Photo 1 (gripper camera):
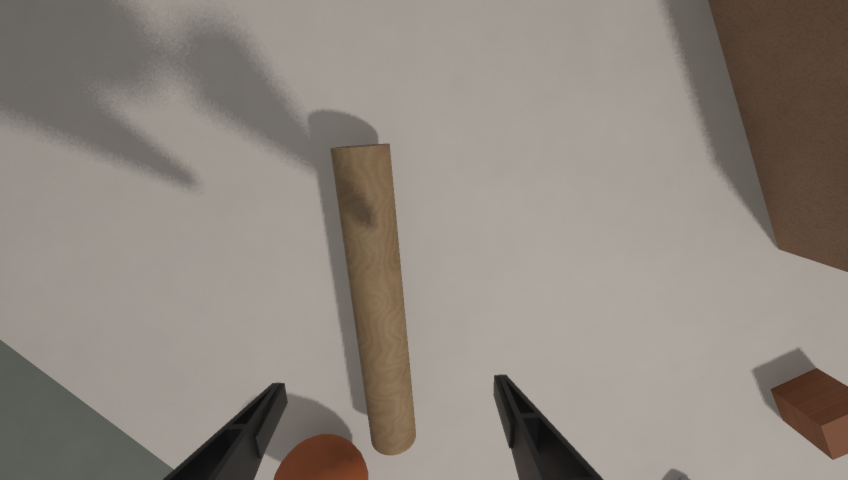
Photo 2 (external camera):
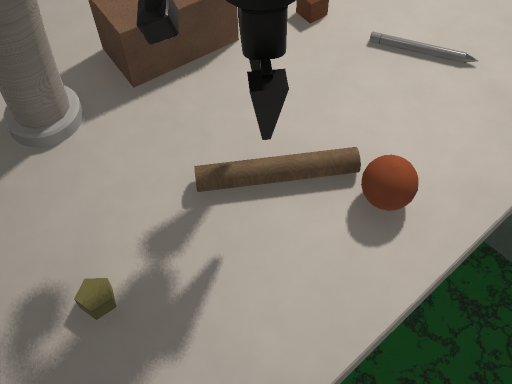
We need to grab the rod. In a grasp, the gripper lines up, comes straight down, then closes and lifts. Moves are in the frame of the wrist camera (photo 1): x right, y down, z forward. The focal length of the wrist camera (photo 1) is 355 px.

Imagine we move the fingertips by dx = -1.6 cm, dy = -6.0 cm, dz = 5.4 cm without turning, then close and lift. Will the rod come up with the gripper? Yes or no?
No
